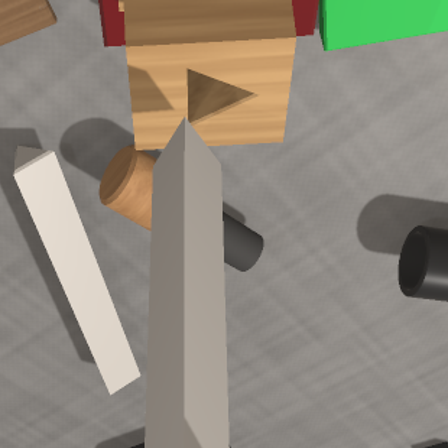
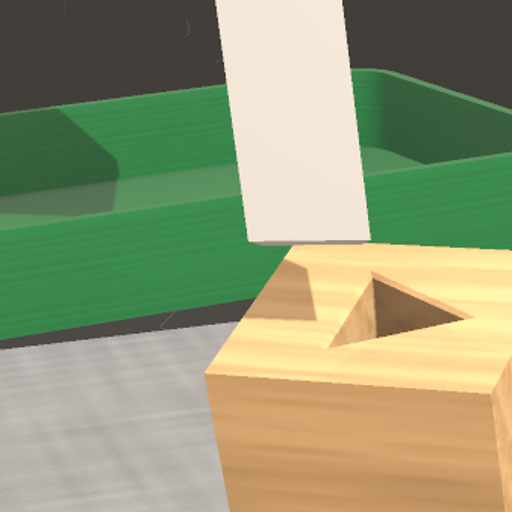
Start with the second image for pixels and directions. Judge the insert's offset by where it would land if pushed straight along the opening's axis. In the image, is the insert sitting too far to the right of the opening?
No
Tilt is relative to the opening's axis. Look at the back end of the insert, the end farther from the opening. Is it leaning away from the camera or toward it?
Away
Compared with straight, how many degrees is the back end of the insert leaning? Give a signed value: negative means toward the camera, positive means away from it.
+12°
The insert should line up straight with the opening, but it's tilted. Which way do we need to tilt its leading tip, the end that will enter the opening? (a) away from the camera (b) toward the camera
a
